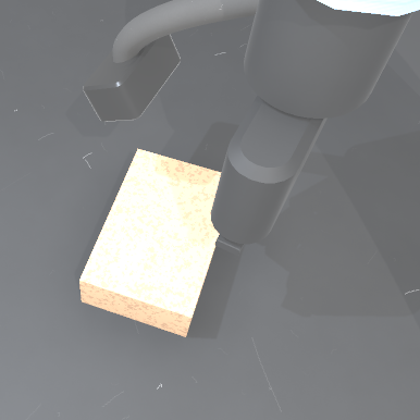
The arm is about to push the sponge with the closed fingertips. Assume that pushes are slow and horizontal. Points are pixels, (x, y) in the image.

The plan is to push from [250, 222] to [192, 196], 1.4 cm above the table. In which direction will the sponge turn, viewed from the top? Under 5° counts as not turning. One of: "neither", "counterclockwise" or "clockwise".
counterclockwise

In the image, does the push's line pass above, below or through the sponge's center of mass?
Above it

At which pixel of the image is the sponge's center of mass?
[160, 238]

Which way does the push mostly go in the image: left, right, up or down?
left
